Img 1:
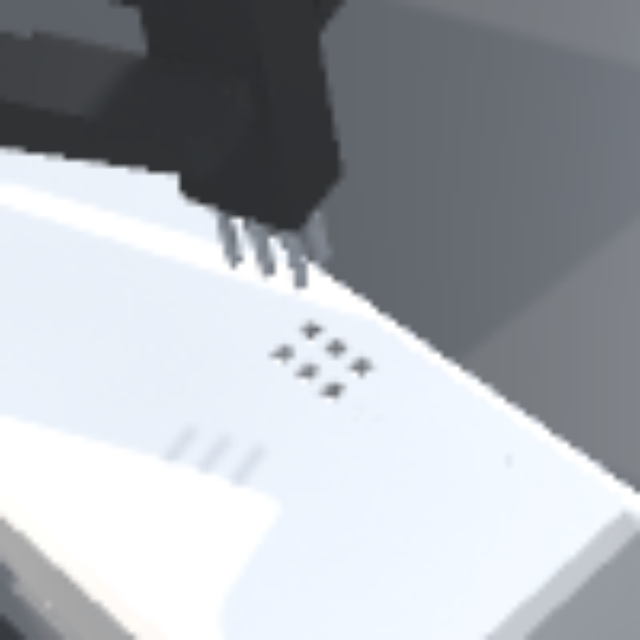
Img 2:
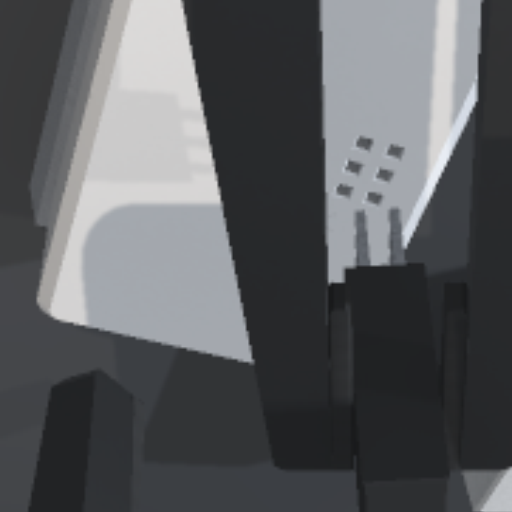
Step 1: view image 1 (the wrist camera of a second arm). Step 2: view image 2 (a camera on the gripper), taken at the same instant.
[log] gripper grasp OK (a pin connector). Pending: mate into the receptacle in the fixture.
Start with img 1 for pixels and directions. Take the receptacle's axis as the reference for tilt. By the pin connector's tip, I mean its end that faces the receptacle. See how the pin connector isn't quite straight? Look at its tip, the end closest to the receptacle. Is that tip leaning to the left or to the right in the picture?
Left
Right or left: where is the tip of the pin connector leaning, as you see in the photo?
left
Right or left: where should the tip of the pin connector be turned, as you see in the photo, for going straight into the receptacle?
right
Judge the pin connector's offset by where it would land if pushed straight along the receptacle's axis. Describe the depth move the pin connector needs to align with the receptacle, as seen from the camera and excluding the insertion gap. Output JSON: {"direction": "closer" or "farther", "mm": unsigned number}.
{"direction": "closer", "mm": 2.1}
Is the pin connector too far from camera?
Yes
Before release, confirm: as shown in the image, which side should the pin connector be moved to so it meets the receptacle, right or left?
Right
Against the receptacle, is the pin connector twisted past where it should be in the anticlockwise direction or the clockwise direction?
anticlockwise
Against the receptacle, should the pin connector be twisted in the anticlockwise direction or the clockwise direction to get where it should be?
clockwise
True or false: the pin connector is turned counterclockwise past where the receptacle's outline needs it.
True
